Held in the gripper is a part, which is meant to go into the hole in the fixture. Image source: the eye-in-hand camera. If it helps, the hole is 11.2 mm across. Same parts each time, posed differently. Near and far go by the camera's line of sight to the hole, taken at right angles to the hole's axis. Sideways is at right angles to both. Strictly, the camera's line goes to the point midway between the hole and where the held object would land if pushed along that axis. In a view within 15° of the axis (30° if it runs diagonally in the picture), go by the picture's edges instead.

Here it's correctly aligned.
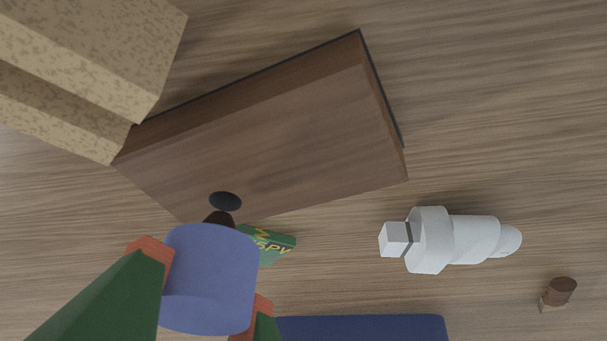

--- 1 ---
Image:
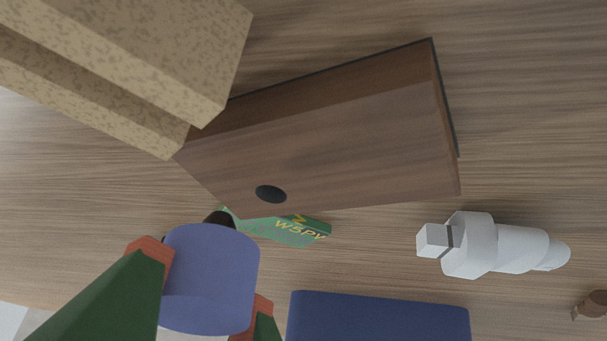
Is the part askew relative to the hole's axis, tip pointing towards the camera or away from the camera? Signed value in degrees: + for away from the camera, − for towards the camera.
7.2

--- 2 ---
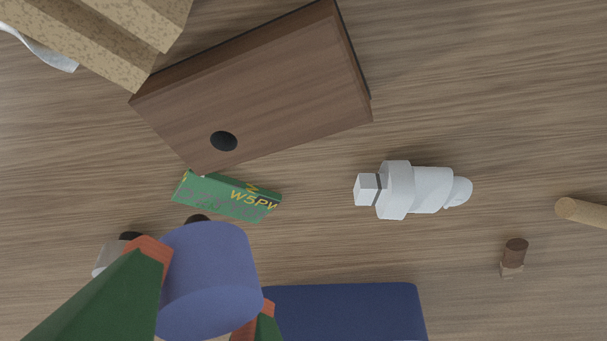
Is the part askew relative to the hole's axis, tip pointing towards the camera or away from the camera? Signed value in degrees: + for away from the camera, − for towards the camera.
8.6
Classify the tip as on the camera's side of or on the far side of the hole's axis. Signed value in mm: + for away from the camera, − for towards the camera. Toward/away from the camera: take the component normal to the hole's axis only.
-1.0
